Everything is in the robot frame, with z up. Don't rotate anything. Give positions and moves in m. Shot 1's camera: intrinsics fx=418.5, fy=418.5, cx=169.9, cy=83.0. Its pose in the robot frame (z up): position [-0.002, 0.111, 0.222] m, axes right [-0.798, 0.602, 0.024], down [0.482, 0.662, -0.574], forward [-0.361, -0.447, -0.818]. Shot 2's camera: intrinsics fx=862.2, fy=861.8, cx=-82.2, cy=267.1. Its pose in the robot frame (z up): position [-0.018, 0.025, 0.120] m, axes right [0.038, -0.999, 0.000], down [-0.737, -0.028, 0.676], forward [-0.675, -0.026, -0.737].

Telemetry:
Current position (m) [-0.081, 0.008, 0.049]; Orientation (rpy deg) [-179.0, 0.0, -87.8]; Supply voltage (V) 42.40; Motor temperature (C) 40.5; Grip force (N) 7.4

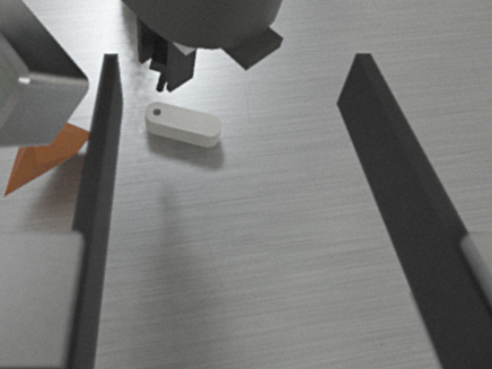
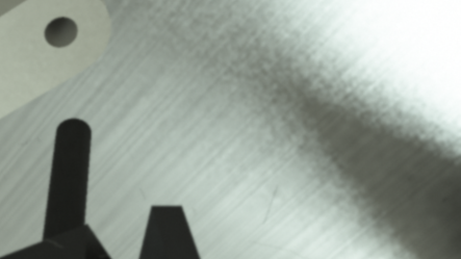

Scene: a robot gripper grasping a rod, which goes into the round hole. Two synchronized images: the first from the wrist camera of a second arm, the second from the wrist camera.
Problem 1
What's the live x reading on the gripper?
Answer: -0.081
